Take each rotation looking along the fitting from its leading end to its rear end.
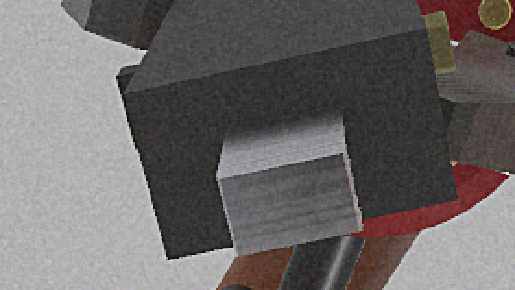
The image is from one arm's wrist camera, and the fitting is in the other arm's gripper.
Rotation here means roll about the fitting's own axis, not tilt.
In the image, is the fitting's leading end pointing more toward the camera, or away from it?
toward
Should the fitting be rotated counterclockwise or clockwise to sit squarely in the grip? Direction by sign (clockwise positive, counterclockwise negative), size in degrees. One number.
29
